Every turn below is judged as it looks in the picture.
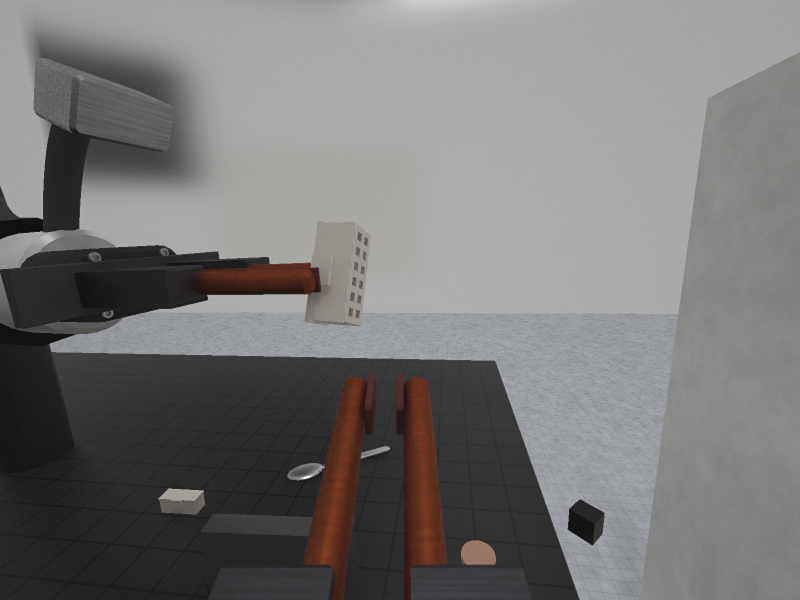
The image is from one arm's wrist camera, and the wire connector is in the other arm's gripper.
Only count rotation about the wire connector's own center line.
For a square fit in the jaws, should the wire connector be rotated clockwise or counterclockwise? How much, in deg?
20° counterclockwise
